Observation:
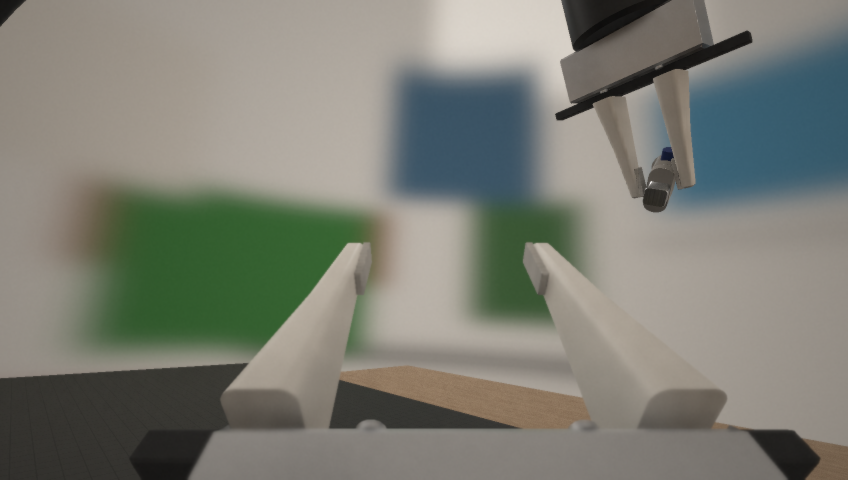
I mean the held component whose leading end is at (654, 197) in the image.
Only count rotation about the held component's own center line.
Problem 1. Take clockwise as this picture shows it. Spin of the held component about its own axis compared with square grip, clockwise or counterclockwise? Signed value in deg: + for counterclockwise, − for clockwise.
-26
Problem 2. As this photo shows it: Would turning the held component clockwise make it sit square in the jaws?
No
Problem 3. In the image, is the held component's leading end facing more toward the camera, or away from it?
Toward
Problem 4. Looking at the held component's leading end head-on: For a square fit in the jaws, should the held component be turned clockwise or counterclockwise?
Counterclockwise
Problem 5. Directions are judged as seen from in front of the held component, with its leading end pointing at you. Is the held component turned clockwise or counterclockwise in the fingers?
Clockwise
